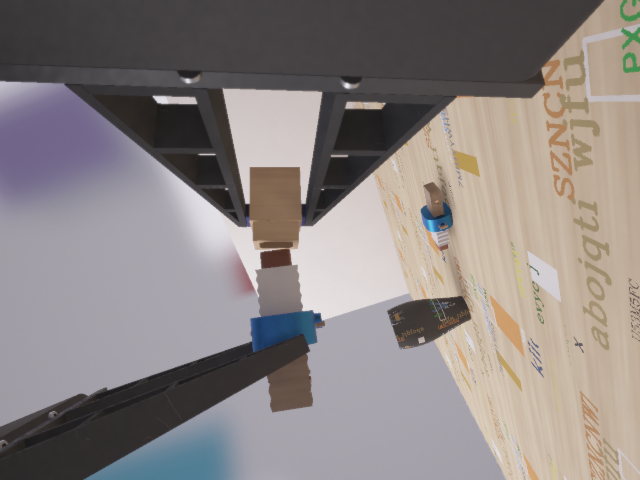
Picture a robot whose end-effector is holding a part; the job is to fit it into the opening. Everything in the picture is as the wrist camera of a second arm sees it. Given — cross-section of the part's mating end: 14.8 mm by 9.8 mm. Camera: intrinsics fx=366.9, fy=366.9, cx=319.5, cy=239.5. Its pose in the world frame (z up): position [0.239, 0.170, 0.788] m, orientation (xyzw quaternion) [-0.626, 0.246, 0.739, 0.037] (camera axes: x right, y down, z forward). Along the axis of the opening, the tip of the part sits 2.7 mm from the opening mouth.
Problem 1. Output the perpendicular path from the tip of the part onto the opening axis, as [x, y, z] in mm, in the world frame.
[1.8, -0.5, -1.1]

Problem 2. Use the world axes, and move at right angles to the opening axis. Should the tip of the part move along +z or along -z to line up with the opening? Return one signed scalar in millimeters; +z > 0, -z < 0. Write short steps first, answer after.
Move right ≈ 0.5 mm, along [-0.32, -0.19, -0.93]
Move farther from the camera ≈ -2.0 mm, along [-0.94, 0.17, 0.29]
z: 0.5 × -0.93 + -2.0 × 0.29 = -1.0 mm
So: -1.0

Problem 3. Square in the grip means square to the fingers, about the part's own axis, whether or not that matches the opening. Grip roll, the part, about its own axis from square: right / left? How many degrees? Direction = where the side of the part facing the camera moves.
Left, 5 deg

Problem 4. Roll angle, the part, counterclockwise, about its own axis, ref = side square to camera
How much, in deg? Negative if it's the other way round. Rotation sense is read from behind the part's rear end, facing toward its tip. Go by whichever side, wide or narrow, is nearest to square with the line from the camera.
2

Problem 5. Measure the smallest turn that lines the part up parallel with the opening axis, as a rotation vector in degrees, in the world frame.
[-4, 2, 6]

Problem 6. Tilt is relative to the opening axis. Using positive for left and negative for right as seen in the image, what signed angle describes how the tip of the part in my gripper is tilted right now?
5°

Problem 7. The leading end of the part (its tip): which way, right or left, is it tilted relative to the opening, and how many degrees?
Left, 5°

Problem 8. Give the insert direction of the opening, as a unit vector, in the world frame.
[0.10, 0.97, -0.23]

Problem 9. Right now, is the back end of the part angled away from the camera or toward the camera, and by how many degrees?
Away from the camera, 4 degrees
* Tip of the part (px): (275, 251)
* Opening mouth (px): (276, 245)
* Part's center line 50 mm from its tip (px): (287, 357)
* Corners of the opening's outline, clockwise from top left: (258, 242), (293, 241), (292, 247), (260, 248)
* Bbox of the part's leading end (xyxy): [259, 248, 289, 254]
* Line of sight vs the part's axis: 80 deg
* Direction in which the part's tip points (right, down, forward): [-0.13, -0.97, 0.19]
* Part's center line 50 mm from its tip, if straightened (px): (276, 358)
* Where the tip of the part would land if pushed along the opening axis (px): (275, 246)
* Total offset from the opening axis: 2.1 mm
